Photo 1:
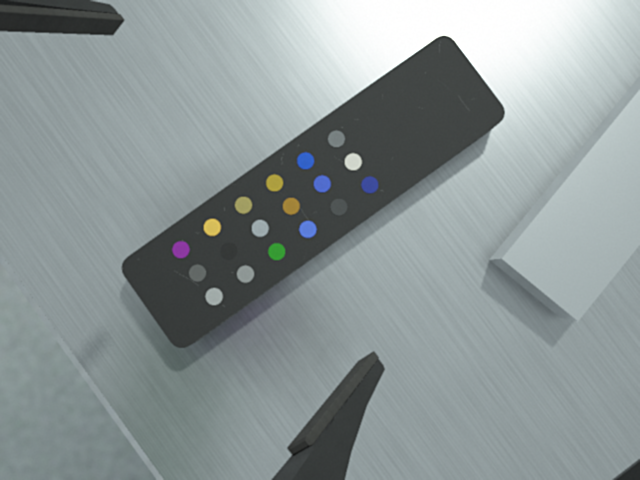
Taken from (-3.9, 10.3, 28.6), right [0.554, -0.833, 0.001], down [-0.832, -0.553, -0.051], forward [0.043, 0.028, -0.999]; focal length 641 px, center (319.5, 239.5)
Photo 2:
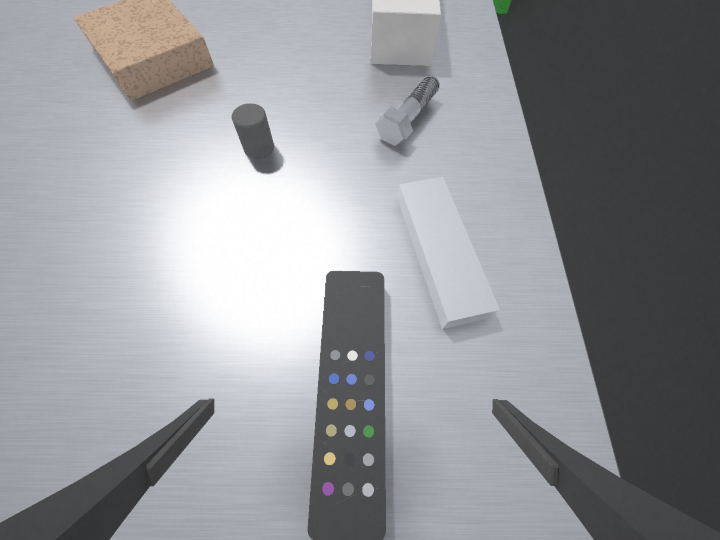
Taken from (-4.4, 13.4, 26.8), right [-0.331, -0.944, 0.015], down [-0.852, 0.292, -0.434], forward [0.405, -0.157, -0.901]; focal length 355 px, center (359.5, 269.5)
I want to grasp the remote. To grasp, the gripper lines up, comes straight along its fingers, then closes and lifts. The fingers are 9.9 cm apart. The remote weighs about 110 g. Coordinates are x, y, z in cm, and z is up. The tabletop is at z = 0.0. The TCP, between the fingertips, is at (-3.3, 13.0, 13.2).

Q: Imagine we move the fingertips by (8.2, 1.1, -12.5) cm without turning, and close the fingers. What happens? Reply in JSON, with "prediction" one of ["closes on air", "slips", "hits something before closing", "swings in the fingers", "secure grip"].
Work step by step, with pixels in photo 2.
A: Open fingertips: (239, 316) and (369, 317)
Their height above the table: 0.7 cm
Way in: a finger hits the remote at (371, 324).
Answer: {"prediction": "hits something before closing"}

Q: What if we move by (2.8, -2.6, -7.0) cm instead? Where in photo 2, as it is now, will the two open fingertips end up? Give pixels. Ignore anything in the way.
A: (294, 351) and (465, 351)

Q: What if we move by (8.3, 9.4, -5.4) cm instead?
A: (52, 321) and (233, 322)

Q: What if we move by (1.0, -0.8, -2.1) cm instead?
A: (248, 379) and (480, 380)
